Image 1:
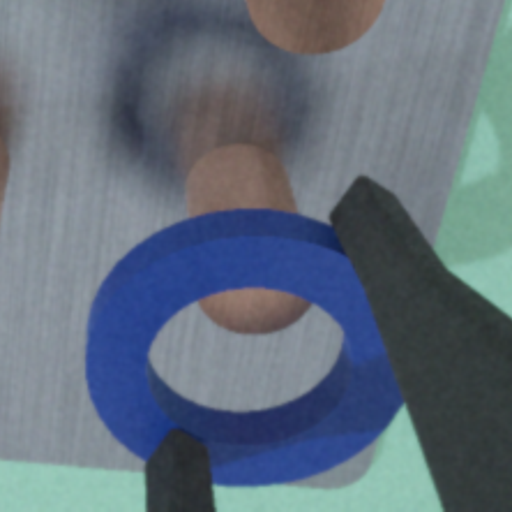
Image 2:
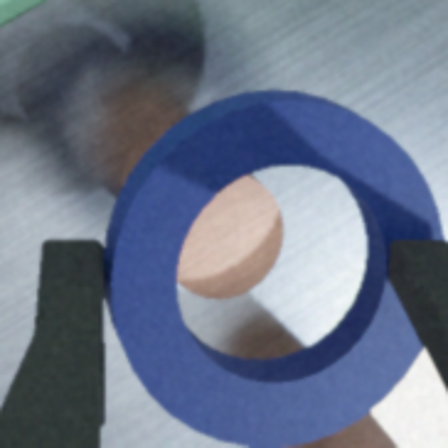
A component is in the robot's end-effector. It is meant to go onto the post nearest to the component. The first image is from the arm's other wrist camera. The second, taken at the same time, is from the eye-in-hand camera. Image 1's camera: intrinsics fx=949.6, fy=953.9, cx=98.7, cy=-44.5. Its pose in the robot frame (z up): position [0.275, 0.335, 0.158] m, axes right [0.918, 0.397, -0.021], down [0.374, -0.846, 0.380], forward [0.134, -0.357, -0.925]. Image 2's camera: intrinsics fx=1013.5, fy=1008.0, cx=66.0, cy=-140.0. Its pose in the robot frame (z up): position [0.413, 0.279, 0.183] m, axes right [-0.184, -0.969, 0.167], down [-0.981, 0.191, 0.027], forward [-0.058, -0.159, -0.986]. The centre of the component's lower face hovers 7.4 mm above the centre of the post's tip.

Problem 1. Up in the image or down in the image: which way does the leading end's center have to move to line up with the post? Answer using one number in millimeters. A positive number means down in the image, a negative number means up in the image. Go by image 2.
-0.3
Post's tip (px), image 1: (256, 288)
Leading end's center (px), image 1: (243, 337)
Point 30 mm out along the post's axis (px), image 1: (284, 440)
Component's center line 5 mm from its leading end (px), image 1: (247, 361)
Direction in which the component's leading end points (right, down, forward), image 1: [0.02, -0.38, 0.92]
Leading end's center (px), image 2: (267, 255)
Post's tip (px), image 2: (223, 236)
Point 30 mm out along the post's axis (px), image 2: (297, 327)
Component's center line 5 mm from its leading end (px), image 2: (279, 269)
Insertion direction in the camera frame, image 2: [-0.17, -0.03, 0.99]
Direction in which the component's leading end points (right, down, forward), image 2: [-0.17, -0.03, 0.99]
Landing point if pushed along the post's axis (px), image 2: (250, 236)
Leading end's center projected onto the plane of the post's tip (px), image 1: (238, 304)
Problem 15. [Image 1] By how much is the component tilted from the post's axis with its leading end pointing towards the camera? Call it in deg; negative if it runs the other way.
0
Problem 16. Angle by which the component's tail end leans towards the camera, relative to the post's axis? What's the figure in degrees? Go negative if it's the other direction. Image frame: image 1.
0
